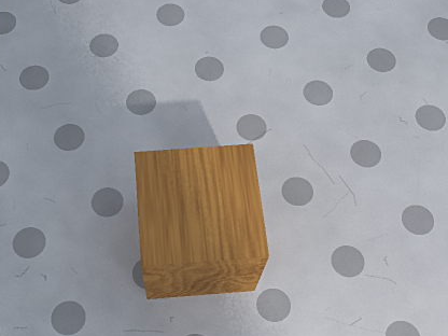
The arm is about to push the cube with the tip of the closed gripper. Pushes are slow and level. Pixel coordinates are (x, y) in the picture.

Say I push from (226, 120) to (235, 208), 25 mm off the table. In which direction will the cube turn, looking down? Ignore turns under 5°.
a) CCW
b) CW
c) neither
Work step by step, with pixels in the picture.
In the picture, it goes mostly down.
The center of mass is at (197, 225).
The push's line passes right of the center of mass.
Pushing down, right of the center of mass, turns it clockwise.
Answer: b
